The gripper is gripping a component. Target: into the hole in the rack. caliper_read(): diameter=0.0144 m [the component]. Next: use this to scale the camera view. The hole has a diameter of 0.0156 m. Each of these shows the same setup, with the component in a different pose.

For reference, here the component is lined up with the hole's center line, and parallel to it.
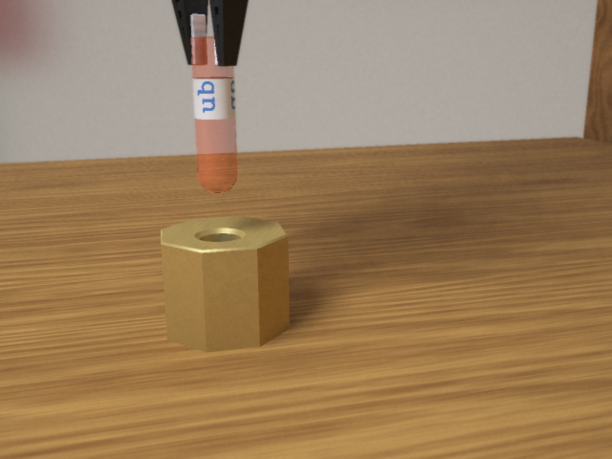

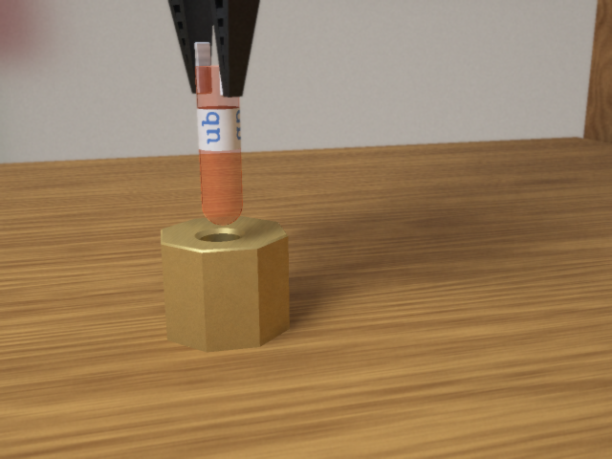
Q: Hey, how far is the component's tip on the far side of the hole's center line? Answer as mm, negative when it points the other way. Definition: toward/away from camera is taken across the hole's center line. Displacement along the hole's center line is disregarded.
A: -9.8

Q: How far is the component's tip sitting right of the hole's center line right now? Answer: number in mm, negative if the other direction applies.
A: 1.2

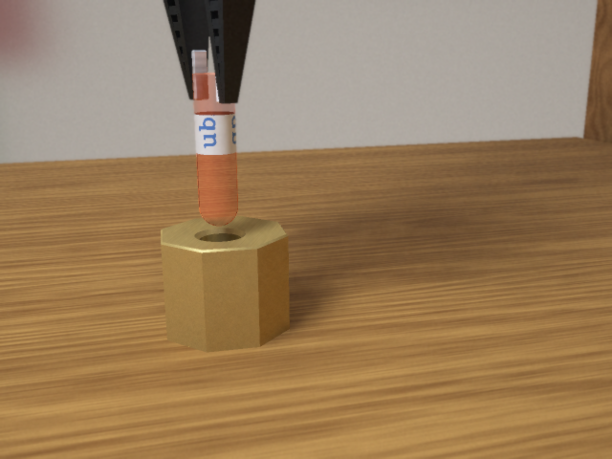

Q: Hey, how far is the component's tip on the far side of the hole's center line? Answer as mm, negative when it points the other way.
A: -0.3

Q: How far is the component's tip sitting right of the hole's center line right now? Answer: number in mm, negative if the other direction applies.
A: -0.1

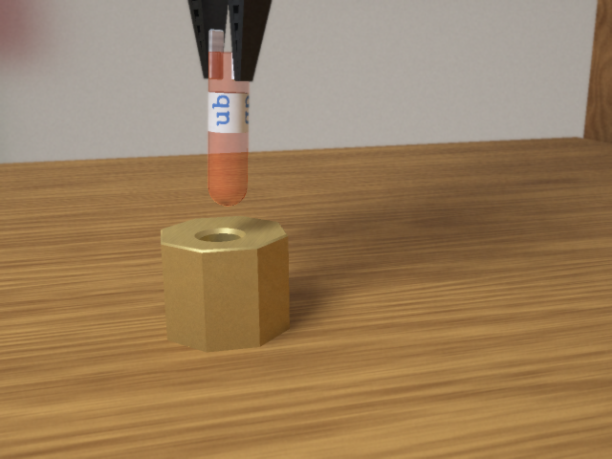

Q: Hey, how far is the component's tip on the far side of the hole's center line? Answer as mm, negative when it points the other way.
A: 0.9

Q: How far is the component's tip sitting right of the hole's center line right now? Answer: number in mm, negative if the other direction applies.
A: 3.2

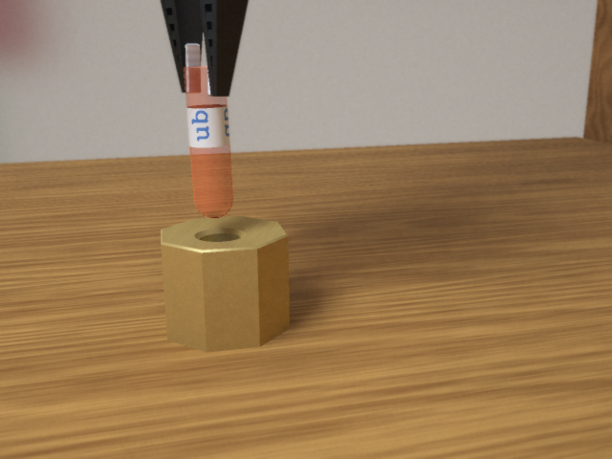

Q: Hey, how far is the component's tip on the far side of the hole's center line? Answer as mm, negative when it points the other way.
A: 2.6

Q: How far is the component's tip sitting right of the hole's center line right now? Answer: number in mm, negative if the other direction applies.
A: -1.6
